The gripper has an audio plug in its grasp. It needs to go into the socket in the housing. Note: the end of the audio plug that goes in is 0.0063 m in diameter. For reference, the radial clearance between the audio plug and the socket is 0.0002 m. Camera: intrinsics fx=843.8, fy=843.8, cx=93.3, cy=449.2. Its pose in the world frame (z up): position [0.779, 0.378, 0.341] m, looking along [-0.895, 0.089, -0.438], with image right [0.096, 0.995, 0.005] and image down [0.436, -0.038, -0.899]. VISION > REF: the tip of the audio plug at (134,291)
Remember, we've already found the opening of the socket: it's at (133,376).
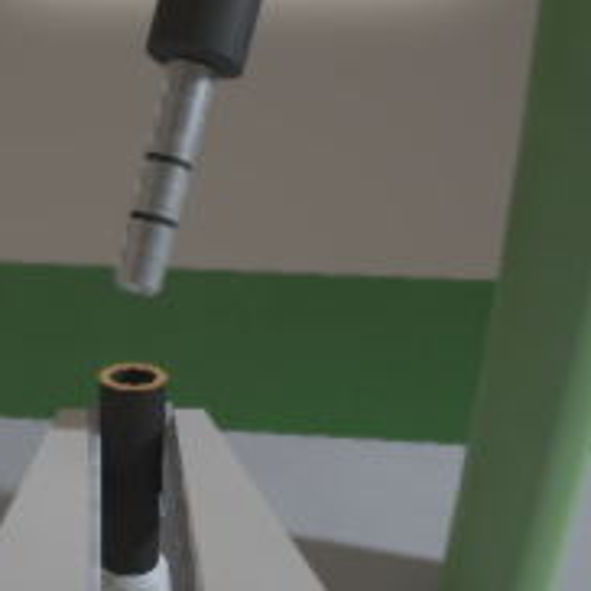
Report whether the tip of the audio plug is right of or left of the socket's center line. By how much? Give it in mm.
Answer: 0.0 mm

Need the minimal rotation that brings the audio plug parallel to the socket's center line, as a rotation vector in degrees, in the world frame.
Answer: [16, 16, 0]

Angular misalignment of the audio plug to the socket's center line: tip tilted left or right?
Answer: left

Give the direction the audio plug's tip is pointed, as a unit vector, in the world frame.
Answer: [0.25, -0.27, -0.93]

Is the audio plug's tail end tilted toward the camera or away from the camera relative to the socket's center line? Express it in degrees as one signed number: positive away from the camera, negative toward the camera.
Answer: +18

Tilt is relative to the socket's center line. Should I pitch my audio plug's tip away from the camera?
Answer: Yes.

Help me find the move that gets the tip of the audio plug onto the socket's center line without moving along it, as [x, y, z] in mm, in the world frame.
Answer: [0.0, 0.1, 0.0]
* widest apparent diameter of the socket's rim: 47 px
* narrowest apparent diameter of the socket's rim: 18 px
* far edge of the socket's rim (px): (133,367)
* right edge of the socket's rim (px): (156,377)

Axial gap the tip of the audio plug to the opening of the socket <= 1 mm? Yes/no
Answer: no
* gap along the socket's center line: 12.3 mm
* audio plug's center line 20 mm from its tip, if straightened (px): (138,133)
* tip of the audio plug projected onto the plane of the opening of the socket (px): (132,376)
